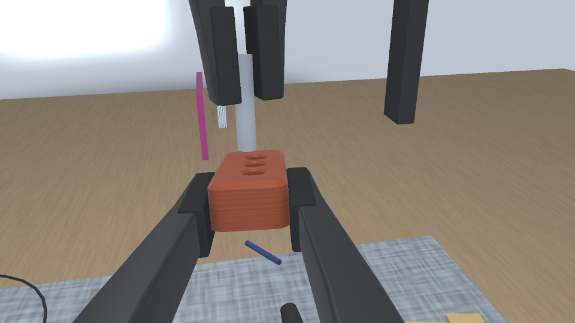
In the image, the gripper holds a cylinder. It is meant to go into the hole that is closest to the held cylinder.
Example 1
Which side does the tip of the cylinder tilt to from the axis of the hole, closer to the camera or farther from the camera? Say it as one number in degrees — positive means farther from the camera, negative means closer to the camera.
6

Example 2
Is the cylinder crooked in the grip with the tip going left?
Yes

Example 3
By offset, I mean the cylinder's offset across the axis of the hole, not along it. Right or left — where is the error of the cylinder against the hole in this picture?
Left

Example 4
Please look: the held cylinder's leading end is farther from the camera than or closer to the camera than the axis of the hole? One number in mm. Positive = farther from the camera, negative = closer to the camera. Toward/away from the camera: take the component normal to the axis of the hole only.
0

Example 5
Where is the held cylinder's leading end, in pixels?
(247, 149)

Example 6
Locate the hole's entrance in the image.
(256, 156)

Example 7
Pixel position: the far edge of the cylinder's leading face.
(247, 146)

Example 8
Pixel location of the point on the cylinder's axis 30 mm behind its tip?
(243, 74)

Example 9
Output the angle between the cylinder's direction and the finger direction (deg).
2 deg

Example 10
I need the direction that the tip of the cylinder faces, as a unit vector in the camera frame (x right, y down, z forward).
[0.02, 0.94, 0.33]

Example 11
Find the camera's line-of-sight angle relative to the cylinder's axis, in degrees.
73 deg

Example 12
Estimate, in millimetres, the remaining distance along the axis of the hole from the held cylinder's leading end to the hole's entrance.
3 mm

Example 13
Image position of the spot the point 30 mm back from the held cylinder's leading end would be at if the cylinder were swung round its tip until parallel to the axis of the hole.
(241, 73)

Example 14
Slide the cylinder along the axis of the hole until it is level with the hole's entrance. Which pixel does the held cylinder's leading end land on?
(247, 157)
